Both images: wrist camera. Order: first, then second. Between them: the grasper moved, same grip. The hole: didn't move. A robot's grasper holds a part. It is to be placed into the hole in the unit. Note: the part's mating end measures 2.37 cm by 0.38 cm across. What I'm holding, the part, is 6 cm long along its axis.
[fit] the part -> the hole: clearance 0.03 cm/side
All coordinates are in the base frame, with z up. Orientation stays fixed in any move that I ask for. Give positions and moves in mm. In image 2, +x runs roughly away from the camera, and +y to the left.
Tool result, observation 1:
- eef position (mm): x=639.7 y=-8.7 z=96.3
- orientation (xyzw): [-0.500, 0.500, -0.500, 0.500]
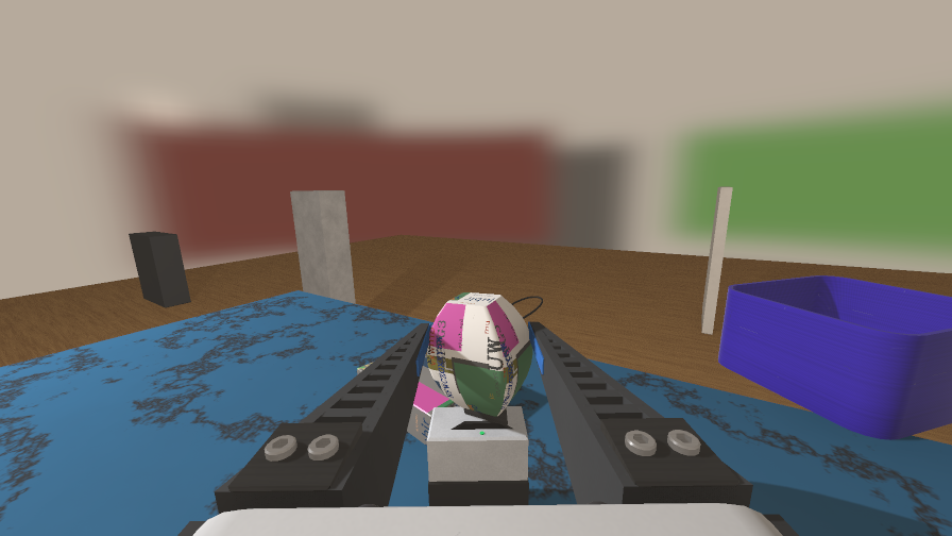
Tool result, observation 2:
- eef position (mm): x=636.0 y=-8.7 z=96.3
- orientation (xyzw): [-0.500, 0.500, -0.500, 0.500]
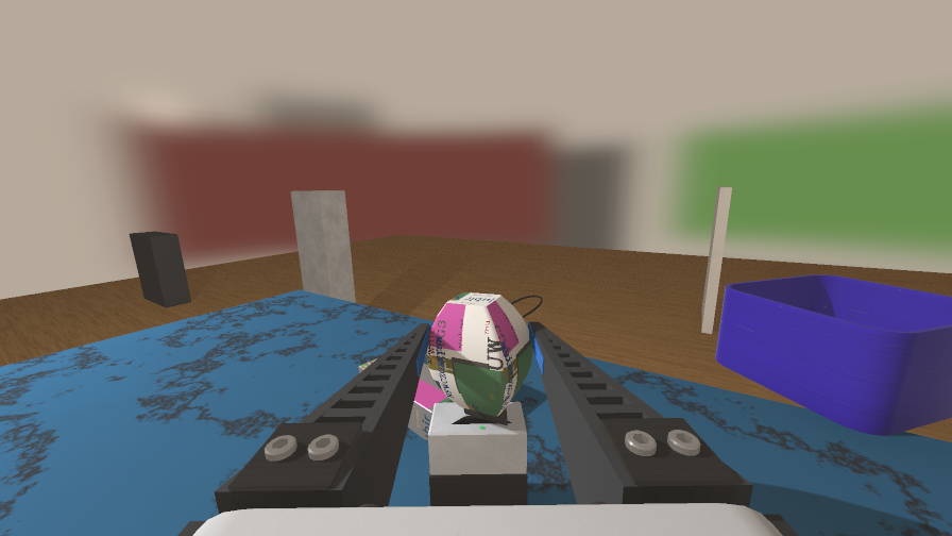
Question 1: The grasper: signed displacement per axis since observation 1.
x=-3.7 y=0.0 z=0.0

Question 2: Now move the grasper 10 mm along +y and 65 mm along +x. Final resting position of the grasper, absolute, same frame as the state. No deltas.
x=701.0 y=1.3 z=96.3

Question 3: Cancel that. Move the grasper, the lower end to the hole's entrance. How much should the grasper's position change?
x=-0.2 y=2.7 z=-1.0
